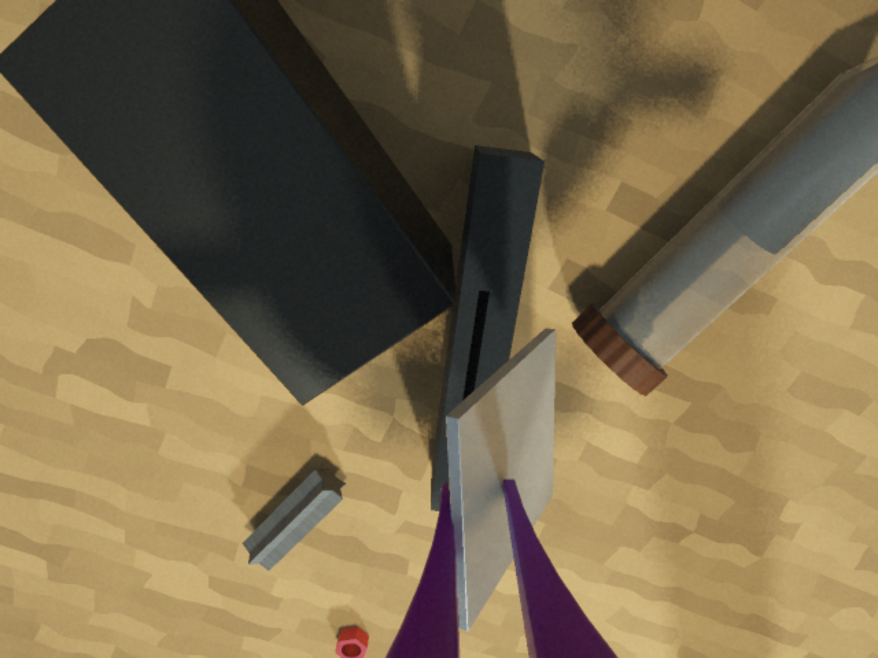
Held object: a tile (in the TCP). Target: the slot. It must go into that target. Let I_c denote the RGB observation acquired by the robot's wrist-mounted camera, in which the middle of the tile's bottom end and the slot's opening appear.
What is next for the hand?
Tilt the tile's back end 28 degrees right and 9 degrees away from the camera, pivoting on its leading end. Roll it 10 degrees clockwise, as seen from its back end. Shift the tile 19.3 mm left and 8.5 mm toward the camera. Then guide it straight in.
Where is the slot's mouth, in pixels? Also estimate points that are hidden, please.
[472, 369]
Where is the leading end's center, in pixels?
[549, 415]
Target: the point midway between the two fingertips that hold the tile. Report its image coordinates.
[478, 488]
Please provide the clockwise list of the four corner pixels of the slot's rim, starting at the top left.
[479, 290], [489, 291], [466, 440], [456, 439]
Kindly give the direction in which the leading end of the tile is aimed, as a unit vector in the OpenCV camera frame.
[0.48, -0.31, 0.82]
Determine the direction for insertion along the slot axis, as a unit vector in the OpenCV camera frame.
[-0.01, -0.38, 0.92]
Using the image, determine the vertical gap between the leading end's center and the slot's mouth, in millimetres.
23.0 mm
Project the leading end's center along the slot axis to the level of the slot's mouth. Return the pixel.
[537, 378]
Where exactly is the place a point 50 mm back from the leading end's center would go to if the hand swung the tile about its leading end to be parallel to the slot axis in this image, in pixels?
[591, 537]
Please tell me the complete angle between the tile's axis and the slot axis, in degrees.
29 degrees
